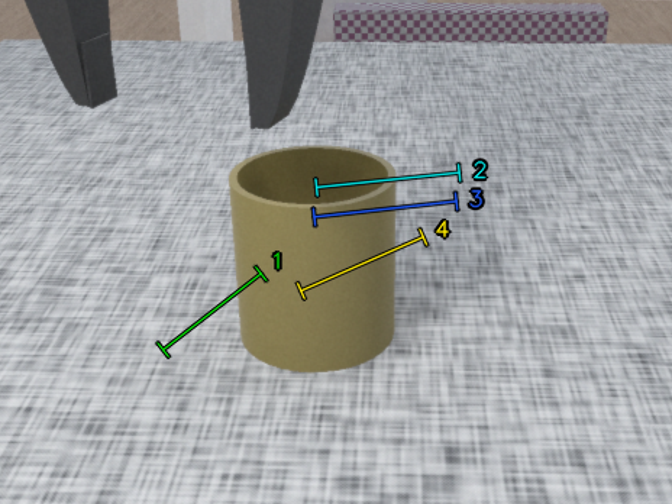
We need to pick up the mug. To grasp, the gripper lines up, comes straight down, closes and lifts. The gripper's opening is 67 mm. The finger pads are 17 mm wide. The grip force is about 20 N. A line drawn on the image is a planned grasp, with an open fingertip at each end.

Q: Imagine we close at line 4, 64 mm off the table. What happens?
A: The fingers miss it, and close on air.
